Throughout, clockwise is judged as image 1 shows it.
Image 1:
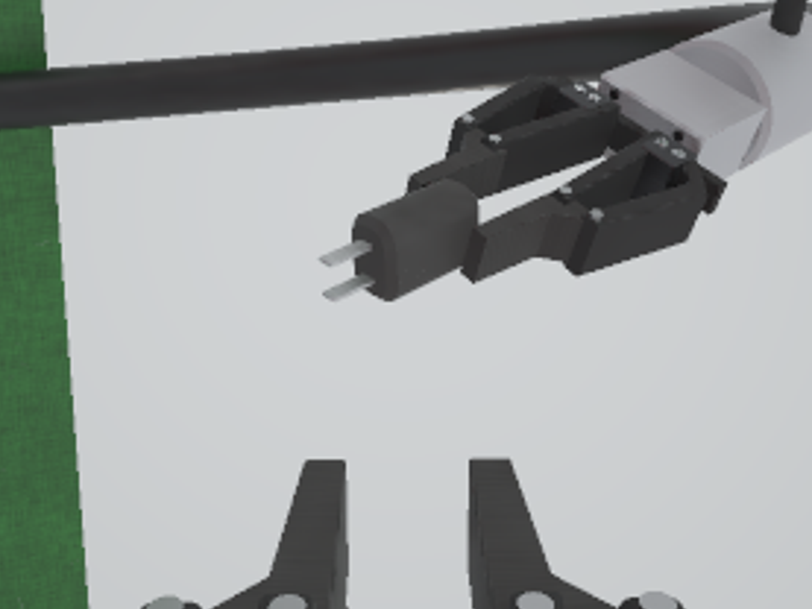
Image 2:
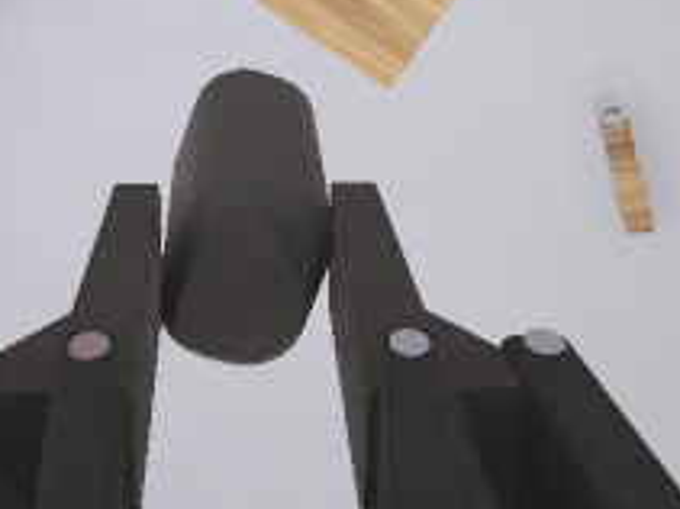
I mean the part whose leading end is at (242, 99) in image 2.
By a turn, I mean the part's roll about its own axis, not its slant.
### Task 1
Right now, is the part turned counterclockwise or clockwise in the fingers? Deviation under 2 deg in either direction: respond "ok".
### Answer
Counterclockwise
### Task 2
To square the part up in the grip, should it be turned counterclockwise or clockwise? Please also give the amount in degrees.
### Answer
Clockwise, 18.8 deg
